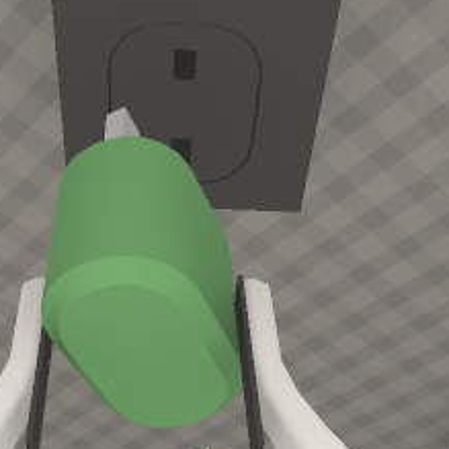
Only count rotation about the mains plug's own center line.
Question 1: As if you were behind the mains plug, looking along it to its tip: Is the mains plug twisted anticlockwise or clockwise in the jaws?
anticlockwise
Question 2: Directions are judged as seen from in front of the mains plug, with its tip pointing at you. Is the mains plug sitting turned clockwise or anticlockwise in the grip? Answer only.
clockwise
